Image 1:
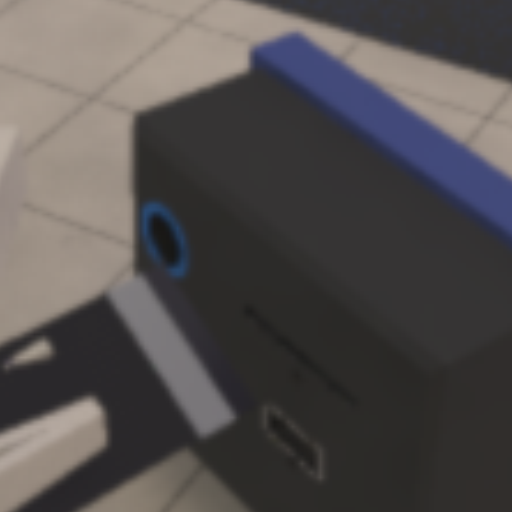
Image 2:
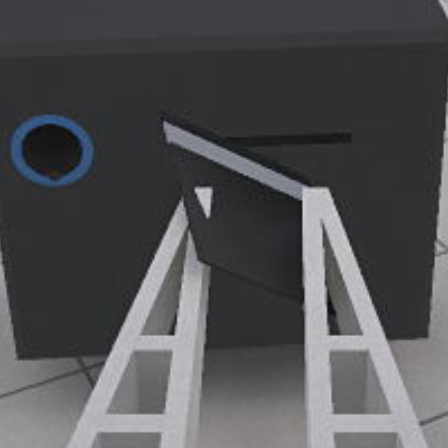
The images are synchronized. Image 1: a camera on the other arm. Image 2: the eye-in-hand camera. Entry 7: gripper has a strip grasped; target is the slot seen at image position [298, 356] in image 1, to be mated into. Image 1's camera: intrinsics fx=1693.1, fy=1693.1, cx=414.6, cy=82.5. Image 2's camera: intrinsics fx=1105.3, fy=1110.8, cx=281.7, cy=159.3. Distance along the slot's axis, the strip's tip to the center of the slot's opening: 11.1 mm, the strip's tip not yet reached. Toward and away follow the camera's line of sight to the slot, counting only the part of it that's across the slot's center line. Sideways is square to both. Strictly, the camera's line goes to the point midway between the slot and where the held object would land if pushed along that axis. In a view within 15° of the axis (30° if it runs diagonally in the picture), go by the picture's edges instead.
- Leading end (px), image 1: (209, 334)
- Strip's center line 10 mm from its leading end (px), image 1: (152, 364)
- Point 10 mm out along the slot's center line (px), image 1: (240, 386)
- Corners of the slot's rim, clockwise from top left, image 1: (245, 305), (355, 400), (354, 410), (245, 314)
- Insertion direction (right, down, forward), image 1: [0.74, -0.31, 0.59]
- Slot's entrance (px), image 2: (271, 141)
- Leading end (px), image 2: (235, 145)
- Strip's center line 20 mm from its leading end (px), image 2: (261, 213)
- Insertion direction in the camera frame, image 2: [-0.08, -0.50, 0.86]
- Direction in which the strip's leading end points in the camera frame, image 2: [-0.20, -0.42, 0.88]
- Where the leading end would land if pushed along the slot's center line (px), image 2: (231, 108)
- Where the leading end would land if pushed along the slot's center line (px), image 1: (274, 302)
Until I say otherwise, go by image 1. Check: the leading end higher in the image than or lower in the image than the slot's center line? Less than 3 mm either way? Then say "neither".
Higher
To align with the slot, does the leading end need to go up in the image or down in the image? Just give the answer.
Down
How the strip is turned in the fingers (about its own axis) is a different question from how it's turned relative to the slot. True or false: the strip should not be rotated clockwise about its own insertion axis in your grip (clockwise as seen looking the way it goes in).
True
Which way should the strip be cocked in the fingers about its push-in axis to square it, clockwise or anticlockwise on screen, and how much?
anticlockwise, 31°
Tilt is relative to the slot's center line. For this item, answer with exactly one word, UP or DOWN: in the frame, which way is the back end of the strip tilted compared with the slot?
DOWN
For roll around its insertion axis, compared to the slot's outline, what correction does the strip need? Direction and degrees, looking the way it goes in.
Counterclockwise 31°
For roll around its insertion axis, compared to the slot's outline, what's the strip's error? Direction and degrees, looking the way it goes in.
Clockwise 31°
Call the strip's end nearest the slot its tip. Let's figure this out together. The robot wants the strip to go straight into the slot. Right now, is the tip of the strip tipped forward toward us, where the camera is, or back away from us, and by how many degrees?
Back away from us, 7 degrees.
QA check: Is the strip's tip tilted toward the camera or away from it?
The tip is tilted 7° away from the camera.
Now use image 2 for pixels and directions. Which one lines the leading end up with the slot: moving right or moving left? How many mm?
5 mm right
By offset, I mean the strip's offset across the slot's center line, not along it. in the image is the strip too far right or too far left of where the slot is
too far left
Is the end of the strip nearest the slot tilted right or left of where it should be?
left
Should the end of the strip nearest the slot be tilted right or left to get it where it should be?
right
